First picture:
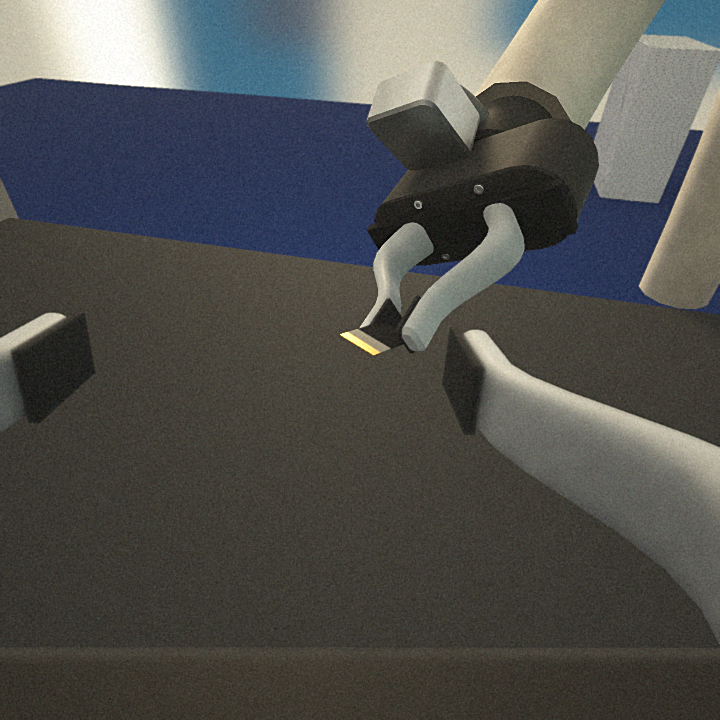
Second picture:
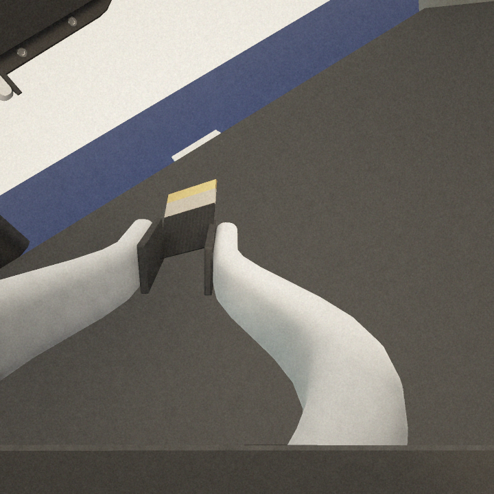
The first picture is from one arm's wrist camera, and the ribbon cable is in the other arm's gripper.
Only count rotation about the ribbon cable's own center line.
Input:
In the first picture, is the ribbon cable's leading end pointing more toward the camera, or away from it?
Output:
toward

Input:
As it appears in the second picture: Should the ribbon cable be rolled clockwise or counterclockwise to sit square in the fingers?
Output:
clockwise

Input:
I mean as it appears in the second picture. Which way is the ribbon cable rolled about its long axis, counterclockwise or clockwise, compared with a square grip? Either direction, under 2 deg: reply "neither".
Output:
counterclockwise

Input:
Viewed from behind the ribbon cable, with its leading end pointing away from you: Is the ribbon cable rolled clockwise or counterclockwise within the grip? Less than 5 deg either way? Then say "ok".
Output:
counterclockwise

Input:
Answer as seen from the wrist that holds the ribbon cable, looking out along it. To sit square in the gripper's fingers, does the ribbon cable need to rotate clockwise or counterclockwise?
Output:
clockwise
